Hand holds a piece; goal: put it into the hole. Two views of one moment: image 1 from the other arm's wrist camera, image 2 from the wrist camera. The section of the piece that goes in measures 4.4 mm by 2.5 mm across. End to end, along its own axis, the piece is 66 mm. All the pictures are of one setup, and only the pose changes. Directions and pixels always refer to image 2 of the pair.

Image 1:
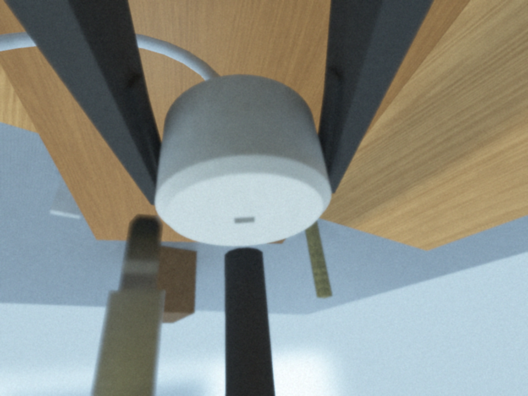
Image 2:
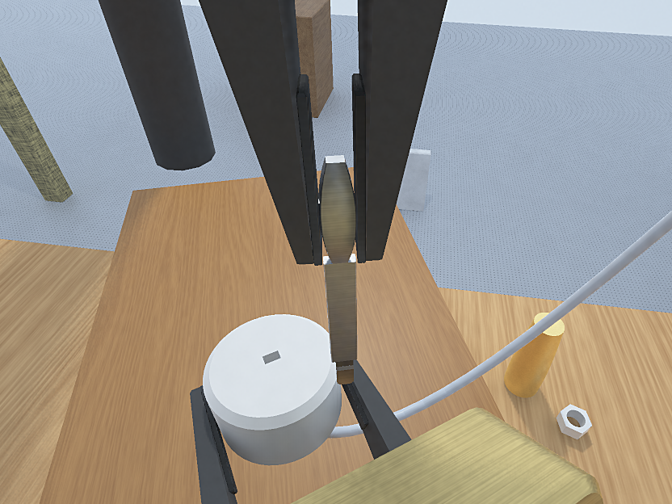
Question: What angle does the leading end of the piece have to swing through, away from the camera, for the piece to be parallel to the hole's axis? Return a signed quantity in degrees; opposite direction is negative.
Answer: 0
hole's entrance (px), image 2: (271, 357)
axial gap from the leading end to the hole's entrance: 10.0 mm

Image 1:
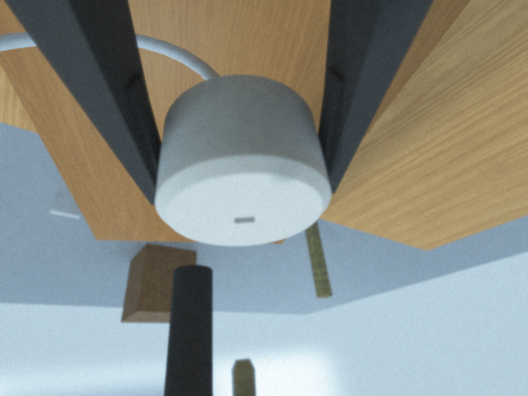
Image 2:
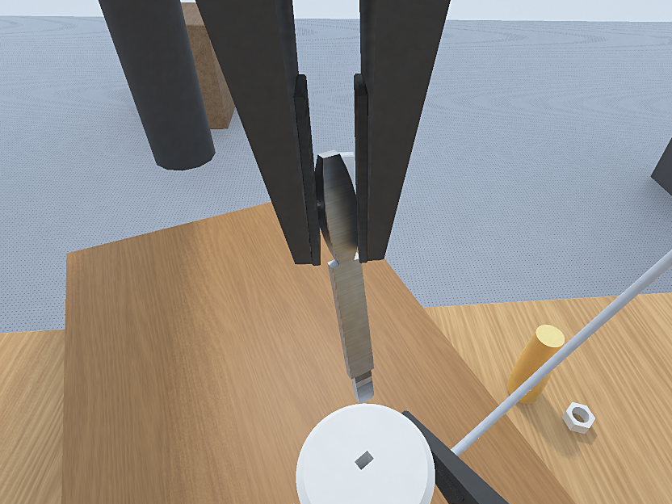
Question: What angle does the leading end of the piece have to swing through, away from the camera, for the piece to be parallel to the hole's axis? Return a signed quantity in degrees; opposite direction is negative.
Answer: 8
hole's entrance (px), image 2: (364, 460)
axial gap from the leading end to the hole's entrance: 29.3 mm

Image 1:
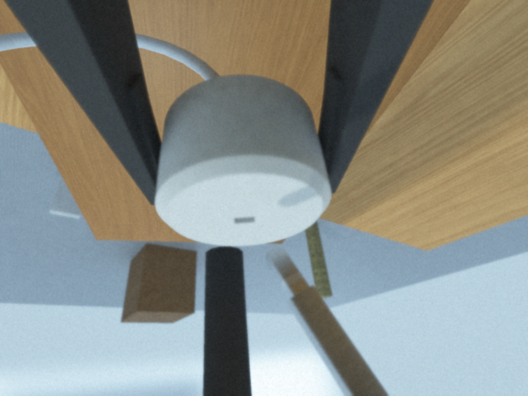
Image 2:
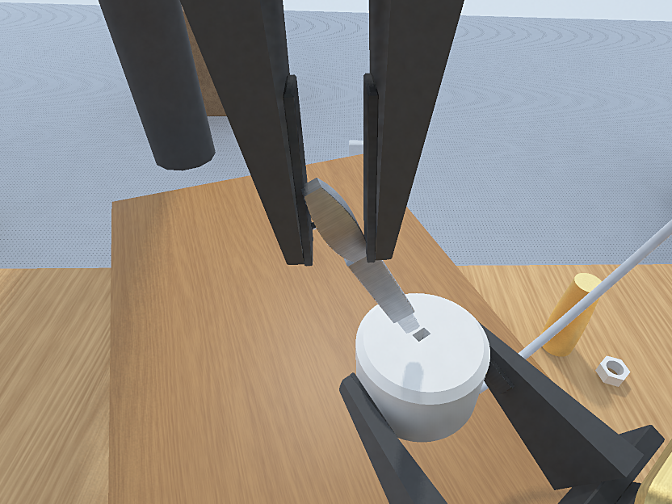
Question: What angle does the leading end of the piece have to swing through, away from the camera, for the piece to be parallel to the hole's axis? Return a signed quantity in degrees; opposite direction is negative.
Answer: -21
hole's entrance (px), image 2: (421, 334)
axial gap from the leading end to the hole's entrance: 8.6 mm
